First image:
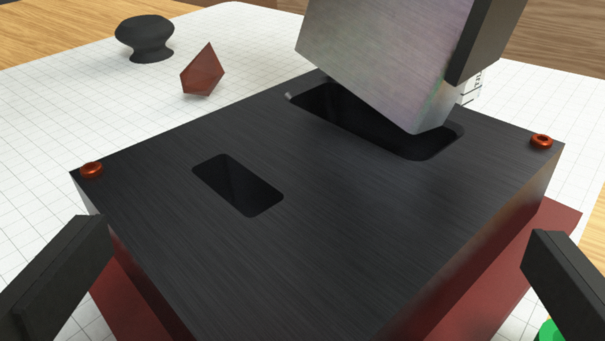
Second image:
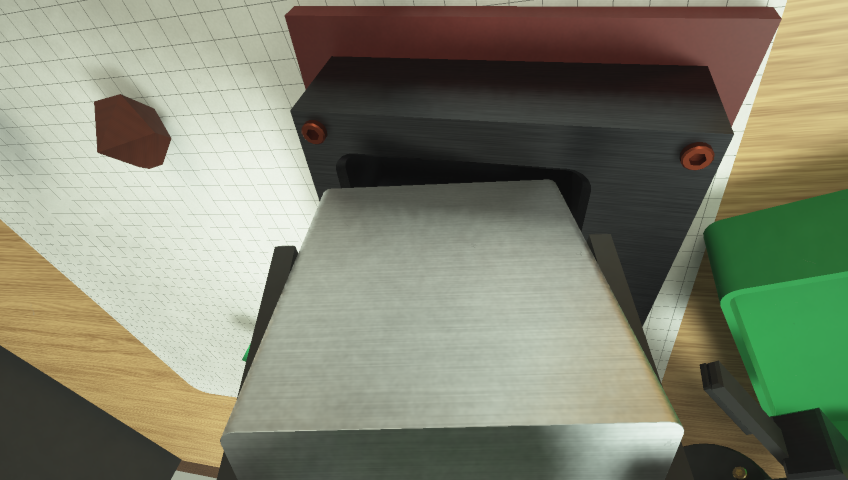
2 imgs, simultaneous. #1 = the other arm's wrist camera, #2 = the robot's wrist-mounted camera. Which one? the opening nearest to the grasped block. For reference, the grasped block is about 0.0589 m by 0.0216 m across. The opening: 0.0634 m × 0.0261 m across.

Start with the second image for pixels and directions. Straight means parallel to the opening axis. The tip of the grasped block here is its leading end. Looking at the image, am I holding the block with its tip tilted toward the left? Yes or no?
Yes
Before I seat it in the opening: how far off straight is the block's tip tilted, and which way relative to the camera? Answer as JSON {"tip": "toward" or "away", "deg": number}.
{"tip": "away", "deg": 17}
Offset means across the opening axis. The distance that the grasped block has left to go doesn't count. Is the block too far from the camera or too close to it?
Too close to the camera, by 1.1 mm.
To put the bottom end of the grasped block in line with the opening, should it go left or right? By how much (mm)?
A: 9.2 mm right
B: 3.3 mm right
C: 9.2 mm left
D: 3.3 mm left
B
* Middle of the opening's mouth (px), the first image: (366, 111)
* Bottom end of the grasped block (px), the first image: (364, 84)
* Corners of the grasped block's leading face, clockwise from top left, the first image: (291, 48), (329, 46), (444, 124), (411, 136)
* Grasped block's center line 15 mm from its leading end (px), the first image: (381, 45)
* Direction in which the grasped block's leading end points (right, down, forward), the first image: [-0.29, 0.76, 0.58]
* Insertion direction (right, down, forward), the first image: [0.04, 0.80, 0.60]
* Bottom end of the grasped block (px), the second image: (439, 221)
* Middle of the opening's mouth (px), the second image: (457, 204)
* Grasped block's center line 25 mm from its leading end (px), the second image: (442, 280)
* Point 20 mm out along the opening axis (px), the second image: (443, 259)
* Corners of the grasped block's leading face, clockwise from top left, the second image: (321, 189), (557, 179), (549, 251), (334, 259)
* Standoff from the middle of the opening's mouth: 8.9 mm
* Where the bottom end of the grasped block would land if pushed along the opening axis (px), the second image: (446, 198)
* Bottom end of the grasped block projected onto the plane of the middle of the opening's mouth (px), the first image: (363, 106)
